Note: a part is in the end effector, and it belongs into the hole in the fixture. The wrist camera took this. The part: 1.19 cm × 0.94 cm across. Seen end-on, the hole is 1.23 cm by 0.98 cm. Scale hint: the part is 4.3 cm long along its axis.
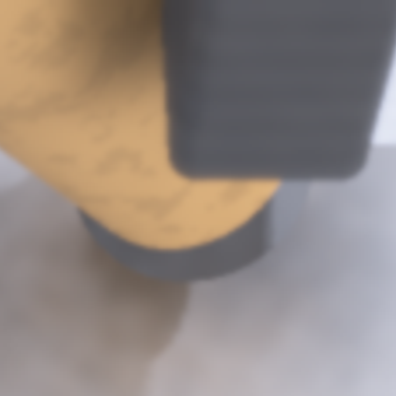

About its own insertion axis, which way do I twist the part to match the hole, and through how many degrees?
Clockwise, through 2 degrees.

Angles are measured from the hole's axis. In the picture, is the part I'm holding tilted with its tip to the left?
No
